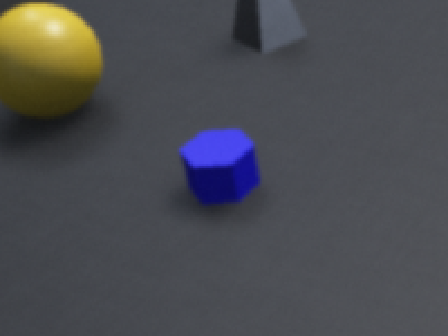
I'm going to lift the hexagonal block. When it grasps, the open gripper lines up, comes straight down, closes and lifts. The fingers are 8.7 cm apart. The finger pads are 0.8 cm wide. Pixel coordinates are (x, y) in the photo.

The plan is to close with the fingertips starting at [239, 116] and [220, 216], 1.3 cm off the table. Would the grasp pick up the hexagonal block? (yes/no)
yes
